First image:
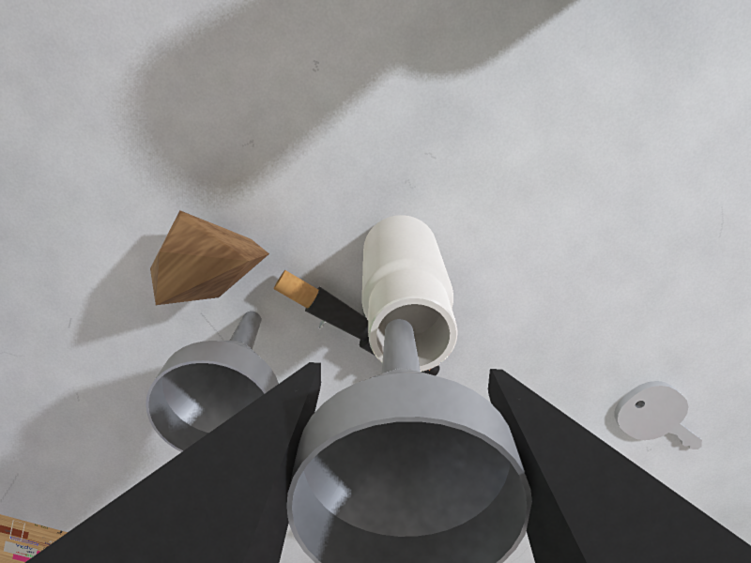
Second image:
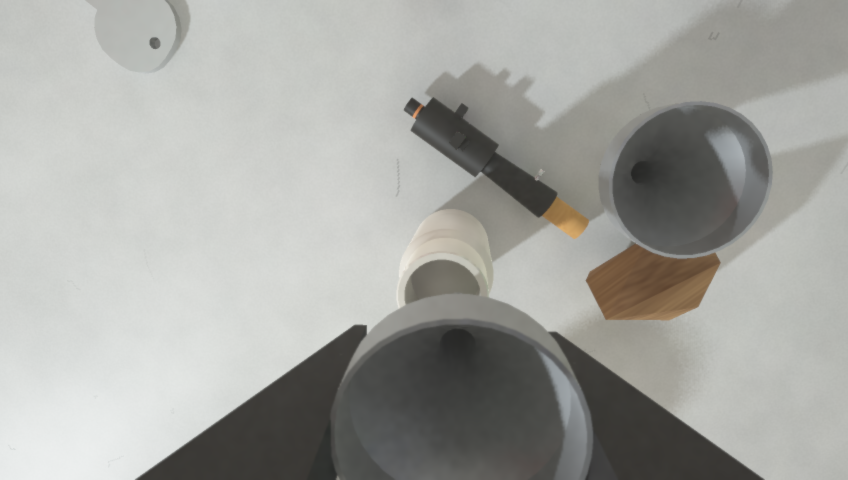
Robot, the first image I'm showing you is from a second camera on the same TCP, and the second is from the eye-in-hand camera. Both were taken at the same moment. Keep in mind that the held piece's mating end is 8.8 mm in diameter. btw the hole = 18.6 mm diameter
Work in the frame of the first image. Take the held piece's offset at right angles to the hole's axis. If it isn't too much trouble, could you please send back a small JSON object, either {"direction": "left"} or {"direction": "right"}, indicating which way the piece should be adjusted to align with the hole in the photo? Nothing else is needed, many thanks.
{"direction": "right"}
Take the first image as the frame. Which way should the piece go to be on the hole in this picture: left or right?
right
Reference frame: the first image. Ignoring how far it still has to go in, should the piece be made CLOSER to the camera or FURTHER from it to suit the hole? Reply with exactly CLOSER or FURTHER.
FURTHER
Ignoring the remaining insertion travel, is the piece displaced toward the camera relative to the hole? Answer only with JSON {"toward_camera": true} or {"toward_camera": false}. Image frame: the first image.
{"toward_camera": true}
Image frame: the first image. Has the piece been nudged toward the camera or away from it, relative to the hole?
Toward it
